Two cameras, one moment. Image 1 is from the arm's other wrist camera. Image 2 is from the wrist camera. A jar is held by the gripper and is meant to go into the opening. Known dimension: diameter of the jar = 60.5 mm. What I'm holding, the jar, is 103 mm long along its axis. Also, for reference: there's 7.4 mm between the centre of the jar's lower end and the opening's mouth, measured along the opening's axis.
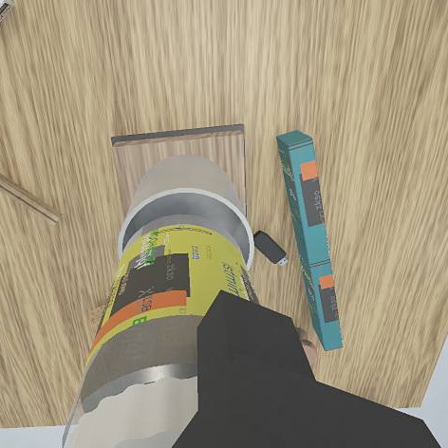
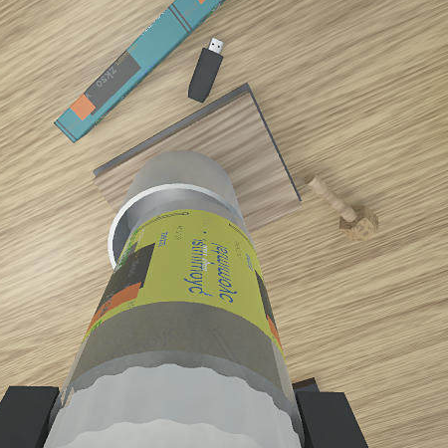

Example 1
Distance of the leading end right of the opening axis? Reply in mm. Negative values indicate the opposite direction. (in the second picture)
5.7
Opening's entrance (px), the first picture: [186, 252]
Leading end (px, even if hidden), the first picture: [182, 269]
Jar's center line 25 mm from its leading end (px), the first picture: [182, 300]
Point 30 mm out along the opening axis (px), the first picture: [186, 287]
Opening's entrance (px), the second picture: [178, 250]
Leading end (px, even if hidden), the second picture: [190, 257]
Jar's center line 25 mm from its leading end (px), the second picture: [188, 288]
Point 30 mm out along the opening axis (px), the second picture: [176, 286]
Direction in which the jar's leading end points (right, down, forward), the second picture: [0.03, -0.40, 0.92]
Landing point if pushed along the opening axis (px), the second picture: [190, 250]
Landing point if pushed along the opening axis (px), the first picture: [182, 261]
